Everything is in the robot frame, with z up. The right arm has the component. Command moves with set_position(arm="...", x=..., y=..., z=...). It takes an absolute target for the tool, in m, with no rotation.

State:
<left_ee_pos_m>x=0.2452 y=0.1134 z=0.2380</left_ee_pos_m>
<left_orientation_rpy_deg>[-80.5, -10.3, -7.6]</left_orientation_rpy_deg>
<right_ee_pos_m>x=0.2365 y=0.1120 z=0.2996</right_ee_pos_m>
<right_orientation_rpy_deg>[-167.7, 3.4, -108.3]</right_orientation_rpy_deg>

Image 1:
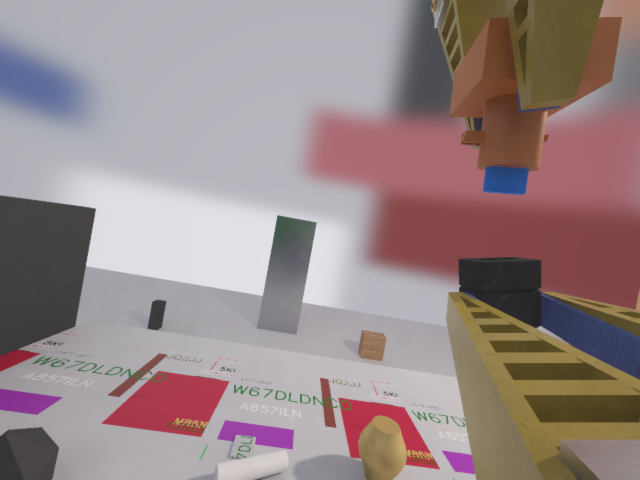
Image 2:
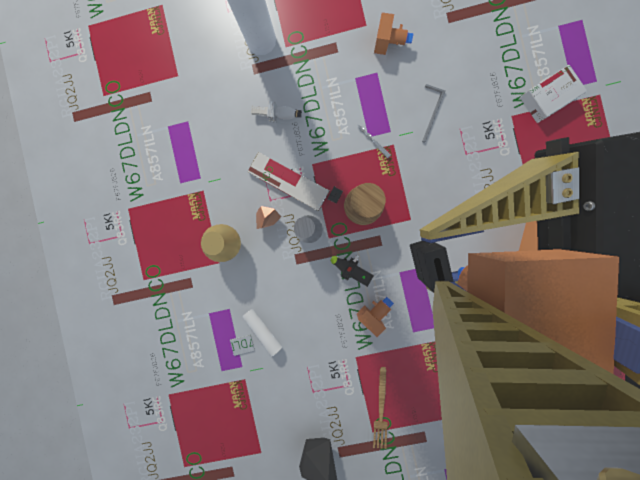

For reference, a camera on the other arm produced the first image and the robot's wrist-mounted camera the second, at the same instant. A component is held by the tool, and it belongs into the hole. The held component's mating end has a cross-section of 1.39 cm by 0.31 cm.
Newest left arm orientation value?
[-80.5, -10.3, -7.6]
